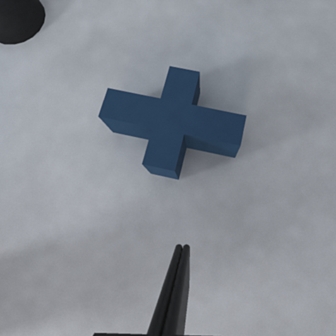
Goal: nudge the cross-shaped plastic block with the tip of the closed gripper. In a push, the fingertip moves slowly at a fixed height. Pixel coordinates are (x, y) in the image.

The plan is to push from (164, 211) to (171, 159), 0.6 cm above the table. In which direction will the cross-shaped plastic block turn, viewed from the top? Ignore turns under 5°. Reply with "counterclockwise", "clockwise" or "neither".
neither
